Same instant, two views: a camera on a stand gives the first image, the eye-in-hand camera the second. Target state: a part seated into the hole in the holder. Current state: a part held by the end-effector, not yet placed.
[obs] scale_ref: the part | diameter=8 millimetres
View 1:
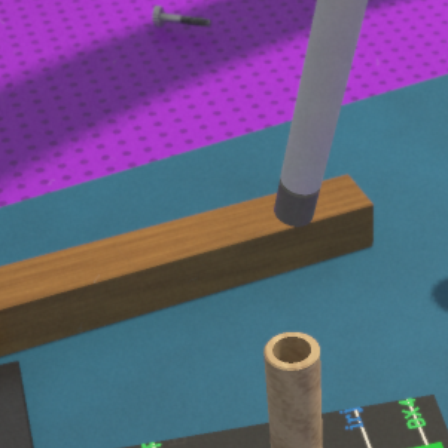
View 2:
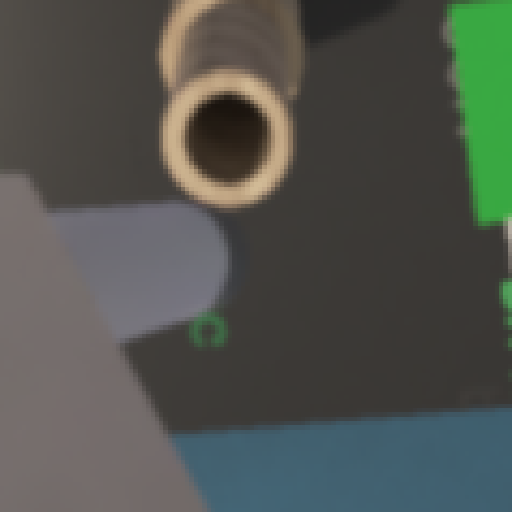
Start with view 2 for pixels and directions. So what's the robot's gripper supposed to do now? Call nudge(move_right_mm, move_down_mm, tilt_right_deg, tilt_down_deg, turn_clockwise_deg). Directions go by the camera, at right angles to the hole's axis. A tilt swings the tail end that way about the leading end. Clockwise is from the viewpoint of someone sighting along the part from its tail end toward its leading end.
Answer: nudge(1.6, -1.2, 9, 12, 0)
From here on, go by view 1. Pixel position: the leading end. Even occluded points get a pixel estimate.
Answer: (293, 214)
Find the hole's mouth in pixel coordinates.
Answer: (291, 349)
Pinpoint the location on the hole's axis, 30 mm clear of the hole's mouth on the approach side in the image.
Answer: (286, 243)
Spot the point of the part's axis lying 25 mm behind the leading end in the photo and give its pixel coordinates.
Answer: (313, 124)
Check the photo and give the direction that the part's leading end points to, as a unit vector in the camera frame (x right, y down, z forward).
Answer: [-0.26, 0.57, 0.78]
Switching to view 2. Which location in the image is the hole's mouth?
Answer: (228, 138)
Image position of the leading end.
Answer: (200, 255)
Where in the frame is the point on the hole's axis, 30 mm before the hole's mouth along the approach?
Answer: (223, 219)
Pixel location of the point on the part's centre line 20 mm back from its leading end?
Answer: (146, 266)
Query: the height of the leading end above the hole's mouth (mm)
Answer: 36.2 mm
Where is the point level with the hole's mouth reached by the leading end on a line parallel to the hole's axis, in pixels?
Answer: (210, 151)
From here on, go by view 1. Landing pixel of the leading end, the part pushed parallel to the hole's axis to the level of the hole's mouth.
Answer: (298, 345)
